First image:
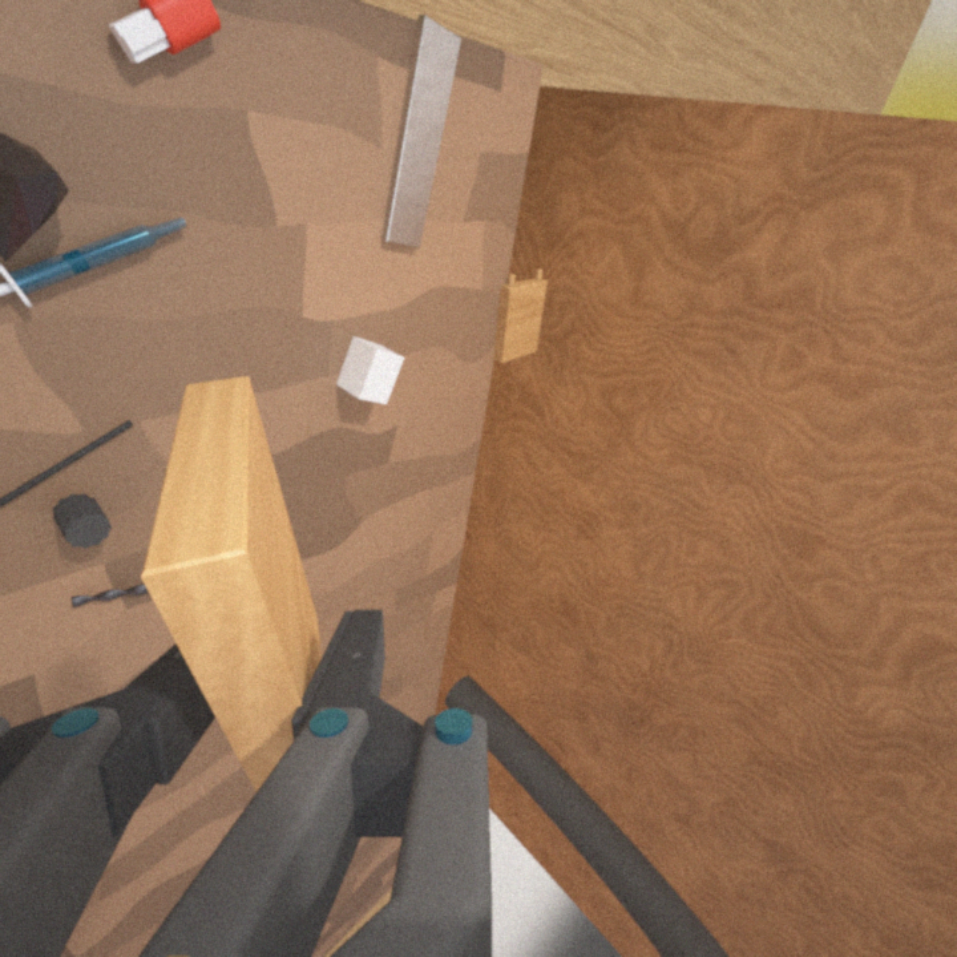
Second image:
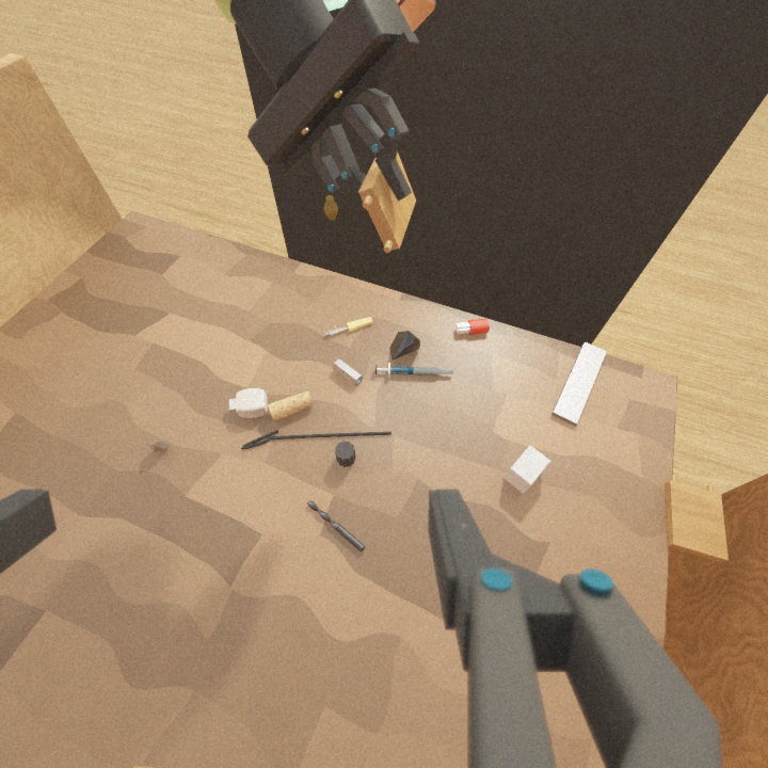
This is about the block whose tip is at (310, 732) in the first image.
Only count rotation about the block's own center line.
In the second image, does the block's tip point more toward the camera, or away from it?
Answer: Toward
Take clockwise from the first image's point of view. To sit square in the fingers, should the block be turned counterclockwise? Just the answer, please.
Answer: No
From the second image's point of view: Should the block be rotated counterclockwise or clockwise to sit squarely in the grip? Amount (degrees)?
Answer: Counterclockwise, 19 degrees
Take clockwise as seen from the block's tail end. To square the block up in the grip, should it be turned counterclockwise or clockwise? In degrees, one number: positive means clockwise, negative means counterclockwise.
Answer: 19
